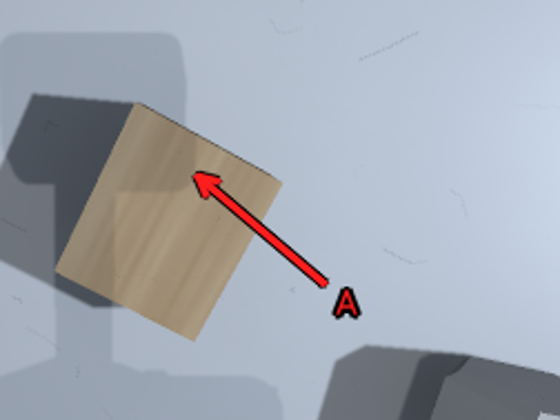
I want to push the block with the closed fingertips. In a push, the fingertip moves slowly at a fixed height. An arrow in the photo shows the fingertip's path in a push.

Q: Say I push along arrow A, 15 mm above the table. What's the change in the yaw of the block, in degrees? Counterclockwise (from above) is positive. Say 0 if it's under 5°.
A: 37
